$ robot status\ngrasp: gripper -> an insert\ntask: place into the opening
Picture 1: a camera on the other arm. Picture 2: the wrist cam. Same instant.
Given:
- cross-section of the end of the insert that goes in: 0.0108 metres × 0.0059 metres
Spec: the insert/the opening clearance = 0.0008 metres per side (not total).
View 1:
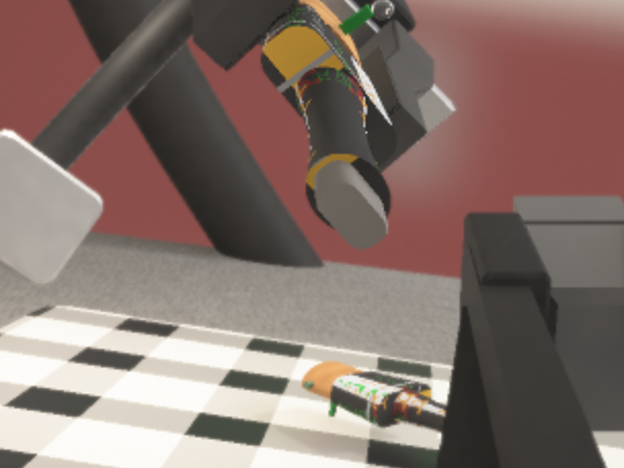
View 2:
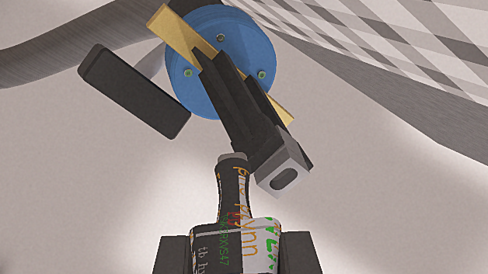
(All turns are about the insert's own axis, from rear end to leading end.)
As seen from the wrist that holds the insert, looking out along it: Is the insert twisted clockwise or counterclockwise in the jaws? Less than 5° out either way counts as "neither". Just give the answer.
Counterclockwise

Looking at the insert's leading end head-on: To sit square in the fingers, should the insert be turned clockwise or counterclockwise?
Counterclockwise

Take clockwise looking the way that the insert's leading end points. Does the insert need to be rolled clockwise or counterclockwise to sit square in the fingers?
Clockwise
